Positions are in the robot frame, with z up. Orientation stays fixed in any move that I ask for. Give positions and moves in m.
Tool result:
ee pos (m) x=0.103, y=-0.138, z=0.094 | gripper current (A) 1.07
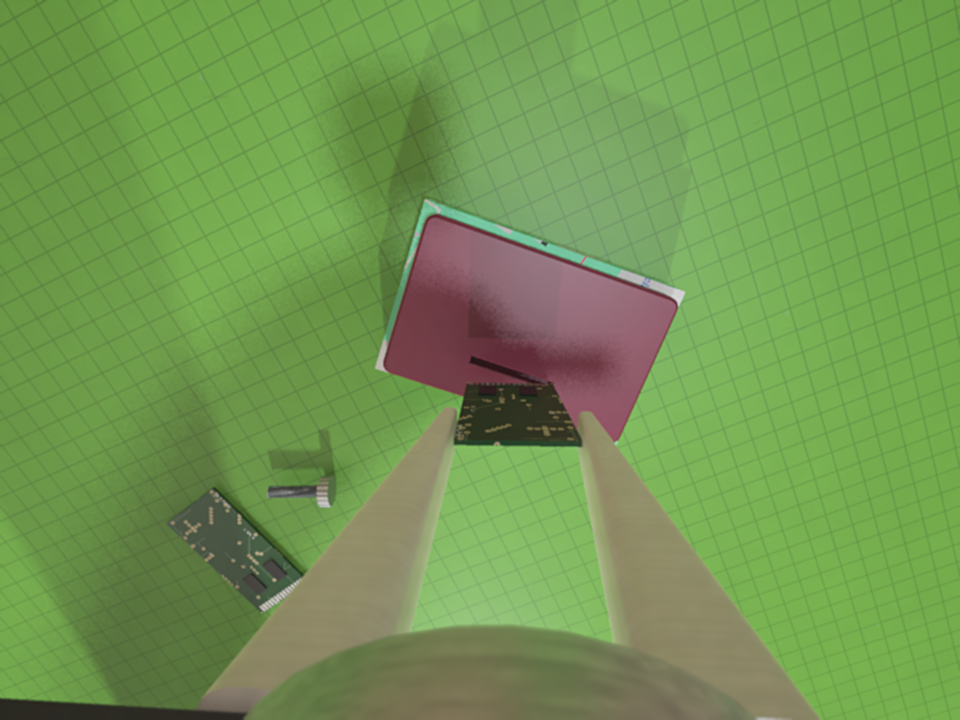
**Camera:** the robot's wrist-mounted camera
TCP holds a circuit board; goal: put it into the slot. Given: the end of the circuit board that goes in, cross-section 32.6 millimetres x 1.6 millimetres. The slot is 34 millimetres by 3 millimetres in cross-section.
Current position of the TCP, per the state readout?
x=0.103, y=-0.138, z=0.094
